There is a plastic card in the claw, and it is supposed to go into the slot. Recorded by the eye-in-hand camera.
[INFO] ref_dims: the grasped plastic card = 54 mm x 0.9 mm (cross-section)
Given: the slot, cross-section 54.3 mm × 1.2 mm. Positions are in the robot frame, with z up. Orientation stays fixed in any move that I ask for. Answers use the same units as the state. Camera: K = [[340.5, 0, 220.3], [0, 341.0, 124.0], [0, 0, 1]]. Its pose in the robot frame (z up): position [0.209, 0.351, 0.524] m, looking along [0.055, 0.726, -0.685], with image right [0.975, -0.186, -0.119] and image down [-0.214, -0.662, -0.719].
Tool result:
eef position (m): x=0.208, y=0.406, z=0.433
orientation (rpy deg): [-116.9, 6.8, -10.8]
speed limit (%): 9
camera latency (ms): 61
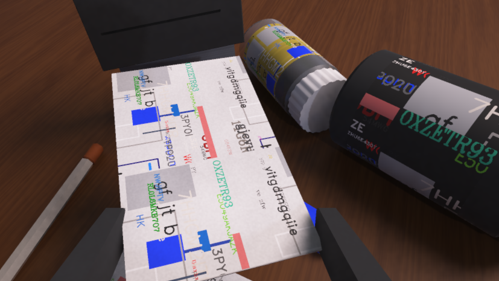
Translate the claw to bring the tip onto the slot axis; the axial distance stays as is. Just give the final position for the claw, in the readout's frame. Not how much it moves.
x=0.205, y=0.406, z=0.443

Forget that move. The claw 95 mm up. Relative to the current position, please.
x=0.000, y=0.000, z=0.095

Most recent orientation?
[-116.9, 6.8, -10.8]
